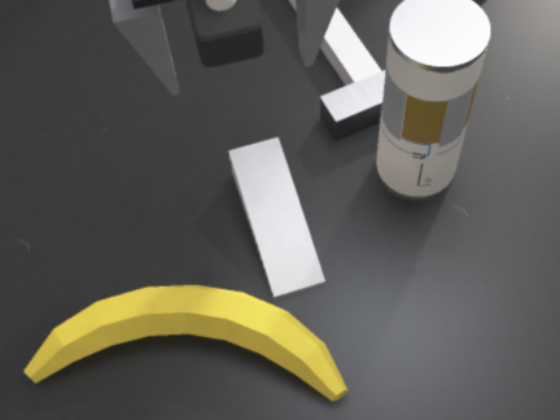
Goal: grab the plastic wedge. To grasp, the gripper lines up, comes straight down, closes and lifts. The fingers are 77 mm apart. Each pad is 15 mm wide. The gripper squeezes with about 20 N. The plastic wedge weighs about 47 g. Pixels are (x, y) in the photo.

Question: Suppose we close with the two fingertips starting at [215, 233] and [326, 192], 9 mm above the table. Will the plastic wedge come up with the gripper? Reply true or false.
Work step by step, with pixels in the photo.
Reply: Way in: clear.
The fingers overlap it by 11 mm from their tips.
Width at the pads: 34 mm
Once gripped, the pads press on it head-on.
Weight: about 47 g
Center of mass: [270, 203], 7 mm horizontally from the middle of where it's gripped
The pads can hold that.
Answer: true
